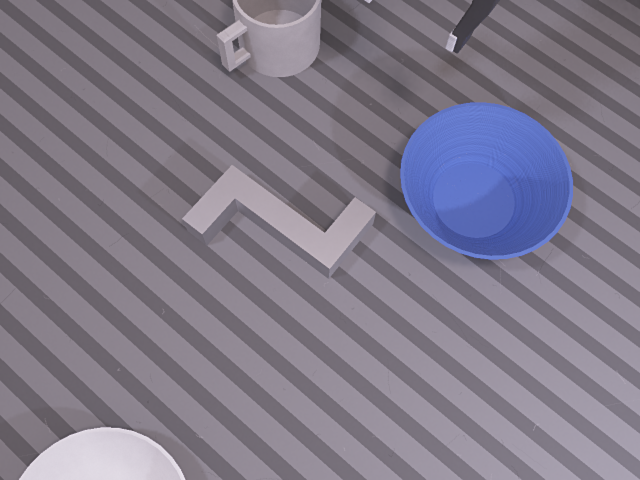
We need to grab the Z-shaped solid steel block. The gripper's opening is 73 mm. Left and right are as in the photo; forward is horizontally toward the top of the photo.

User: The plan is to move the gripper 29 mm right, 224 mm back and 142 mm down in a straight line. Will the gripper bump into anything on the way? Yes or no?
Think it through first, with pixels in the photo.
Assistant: Path of the gripper's tip: [414, 16] to [434, 326]
Height above the table: 165 mm to 23 mm
Nothing is in the way.
Answer: No
